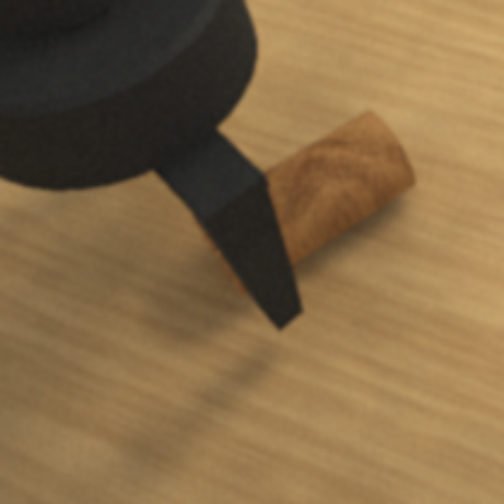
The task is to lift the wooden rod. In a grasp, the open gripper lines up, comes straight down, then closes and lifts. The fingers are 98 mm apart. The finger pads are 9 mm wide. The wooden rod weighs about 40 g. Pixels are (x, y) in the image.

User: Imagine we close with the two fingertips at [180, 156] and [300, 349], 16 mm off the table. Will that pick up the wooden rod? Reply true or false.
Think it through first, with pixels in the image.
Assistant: Way in: clear.
The fingers overlap it by 18 mm from their tips.
Width at the pads: 33 mm
Once gripped, the pads press on it head-on.
Weight: about 40 g
Center of mass: [307, 199], 29 mm horizontally from the middle of where it's gripped
The pads can hold that.
Answer: true
